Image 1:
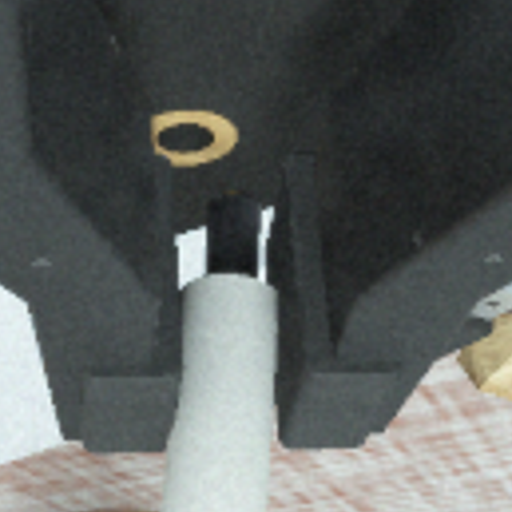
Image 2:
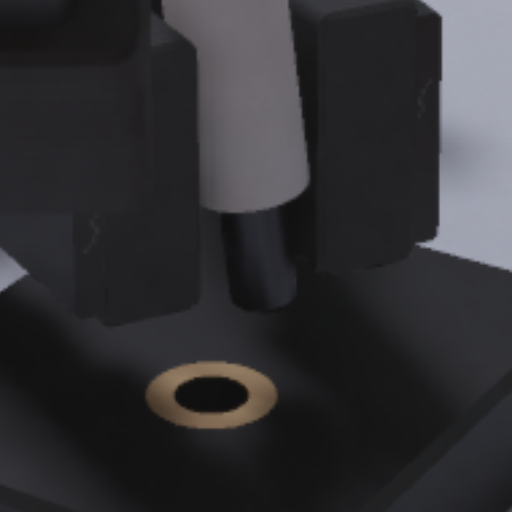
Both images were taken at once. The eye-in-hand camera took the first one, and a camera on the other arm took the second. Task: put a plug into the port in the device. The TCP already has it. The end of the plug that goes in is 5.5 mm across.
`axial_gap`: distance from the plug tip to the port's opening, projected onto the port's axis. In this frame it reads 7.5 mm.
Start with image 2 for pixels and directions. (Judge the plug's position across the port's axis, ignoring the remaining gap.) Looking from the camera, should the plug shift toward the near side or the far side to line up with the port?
Near side
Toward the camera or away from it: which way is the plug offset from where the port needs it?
Away
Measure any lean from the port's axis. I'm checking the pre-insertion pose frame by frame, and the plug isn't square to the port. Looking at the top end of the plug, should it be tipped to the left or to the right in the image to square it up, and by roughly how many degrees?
To the right, about 7°
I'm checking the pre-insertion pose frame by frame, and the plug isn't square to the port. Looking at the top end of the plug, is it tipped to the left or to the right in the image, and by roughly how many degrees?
To the left, about 7°
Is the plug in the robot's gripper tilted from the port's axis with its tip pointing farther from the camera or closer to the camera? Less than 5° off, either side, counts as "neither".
neither
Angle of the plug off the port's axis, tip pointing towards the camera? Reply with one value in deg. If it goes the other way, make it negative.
-2
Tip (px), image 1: (235, 201)
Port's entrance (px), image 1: (185, 138)
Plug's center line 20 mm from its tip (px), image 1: (223, 380)
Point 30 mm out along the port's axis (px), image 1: (200, 408)
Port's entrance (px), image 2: (211, 395)
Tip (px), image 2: (264, 302)
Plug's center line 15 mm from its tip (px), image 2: (243, 138)
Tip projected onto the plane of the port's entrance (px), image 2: (264, 383)
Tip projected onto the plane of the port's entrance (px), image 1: (230, 138)
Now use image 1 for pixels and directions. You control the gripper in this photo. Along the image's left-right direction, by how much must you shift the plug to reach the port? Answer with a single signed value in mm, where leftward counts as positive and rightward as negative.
+4.7 mm
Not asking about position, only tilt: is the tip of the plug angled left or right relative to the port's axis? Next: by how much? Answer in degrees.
7° right
